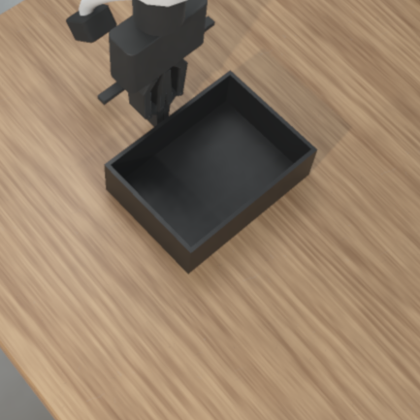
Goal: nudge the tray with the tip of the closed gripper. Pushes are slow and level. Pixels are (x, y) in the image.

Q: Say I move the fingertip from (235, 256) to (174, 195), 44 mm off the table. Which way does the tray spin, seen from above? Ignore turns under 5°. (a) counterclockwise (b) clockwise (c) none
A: b
